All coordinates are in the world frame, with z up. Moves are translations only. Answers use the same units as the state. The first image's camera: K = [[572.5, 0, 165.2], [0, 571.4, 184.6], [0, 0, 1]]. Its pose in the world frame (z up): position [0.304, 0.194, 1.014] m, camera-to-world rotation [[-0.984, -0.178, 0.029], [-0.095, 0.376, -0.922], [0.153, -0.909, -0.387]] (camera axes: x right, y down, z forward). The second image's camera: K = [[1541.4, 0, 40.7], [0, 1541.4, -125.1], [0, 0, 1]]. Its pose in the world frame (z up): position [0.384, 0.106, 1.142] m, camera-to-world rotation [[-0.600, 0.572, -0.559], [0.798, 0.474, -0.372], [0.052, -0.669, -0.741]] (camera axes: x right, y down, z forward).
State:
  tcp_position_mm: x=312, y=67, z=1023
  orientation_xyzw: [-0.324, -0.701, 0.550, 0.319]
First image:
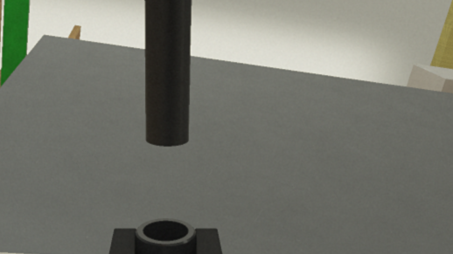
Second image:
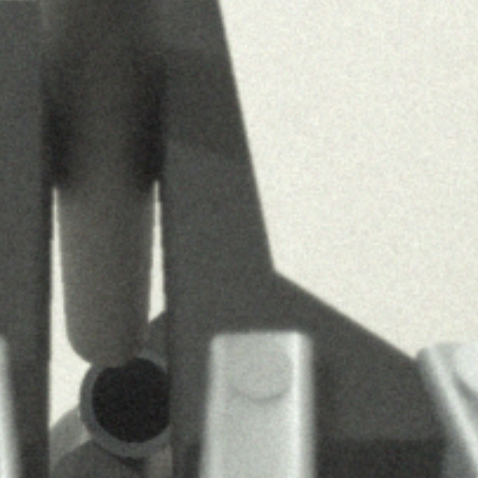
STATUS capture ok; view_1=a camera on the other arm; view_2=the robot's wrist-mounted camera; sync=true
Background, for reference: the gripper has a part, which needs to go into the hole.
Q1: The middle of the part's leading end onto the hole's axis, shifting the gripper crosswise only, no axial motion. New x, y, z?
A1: x=312, y=71, z=1023

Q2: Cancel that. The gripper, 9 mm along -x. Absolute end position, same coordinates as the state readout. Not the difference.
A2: x=303, y=67, z=1023
